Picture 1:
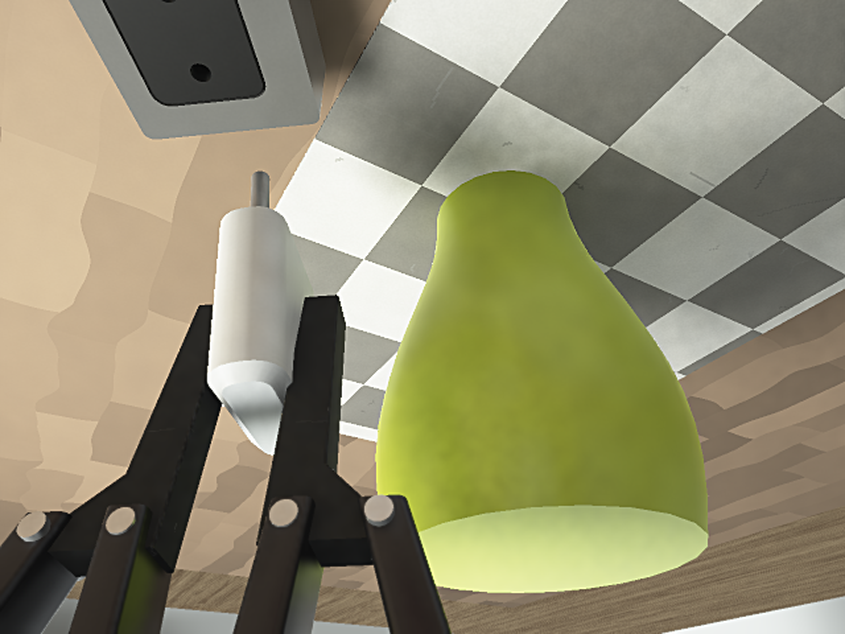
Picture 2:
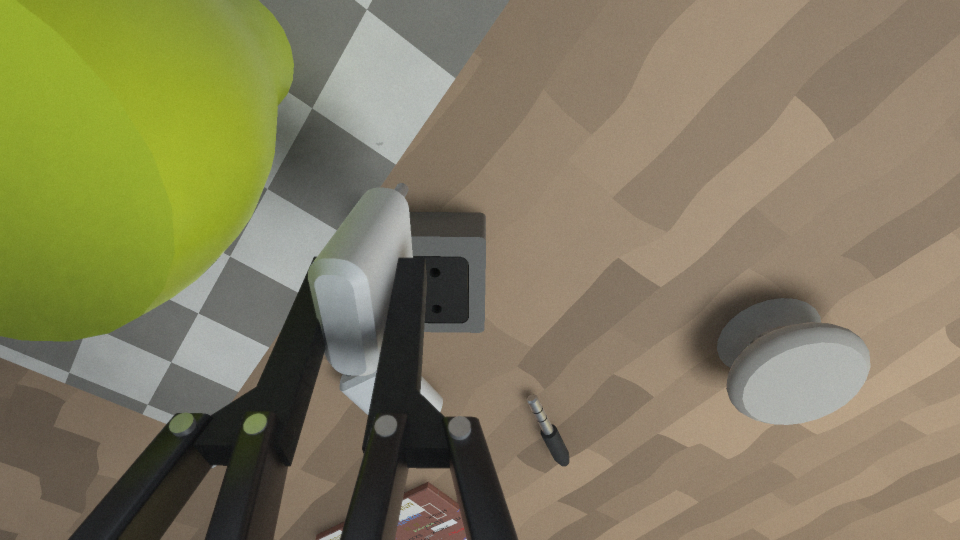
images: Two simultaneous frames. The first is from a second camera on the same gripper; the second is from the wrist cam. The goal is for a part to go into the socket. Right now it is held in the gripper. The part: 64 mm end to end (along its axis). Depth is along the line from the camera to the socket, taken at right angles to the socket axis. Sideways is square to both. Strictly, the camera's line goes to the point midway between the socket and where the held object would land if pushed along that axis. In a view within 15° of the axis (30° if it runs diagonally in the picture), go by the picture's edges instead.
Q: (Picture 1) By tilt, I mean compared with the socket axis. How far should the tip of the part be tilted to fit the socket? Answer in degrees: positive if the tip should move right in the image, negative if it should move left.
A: +5°
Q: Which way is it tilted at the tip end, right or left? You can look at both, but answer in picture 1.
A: left
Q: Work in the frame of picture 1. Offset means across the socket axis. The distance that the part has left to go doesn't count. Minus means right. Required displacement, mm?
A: 28 mm
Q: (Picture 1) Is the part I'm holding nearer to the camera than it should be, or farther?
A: It's farther than it should be.
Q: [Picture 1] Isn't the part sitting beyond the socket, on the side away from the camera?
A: Yes
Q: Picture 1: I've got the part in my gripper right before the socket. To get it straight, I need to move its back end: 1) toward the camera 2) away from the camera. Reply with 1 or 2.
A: 2
